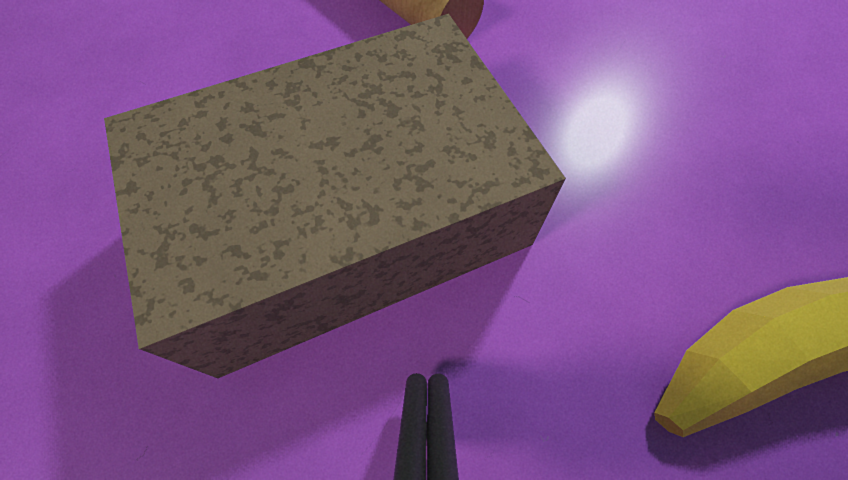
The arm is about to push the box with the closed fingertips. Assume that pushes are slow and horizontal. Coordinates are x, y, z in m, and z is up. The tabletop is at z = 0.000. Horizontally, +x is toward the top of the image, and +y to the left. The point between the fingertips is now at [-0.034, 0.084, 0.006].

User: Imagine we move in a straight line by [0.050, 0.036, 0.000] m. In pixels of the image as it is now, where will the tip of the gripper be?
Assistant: [332, 267]

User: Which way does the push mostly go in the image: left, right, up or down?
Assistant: up

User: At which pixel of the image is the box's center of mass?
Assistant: [338, 187]

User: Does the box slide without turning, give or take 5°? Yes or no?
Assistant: No

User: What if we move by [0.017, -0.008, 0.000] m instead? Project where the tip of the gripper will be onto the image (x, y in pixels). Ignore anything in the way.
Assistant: [450, 355]

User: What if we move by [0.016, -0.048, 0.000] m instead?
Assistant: [565, 355]
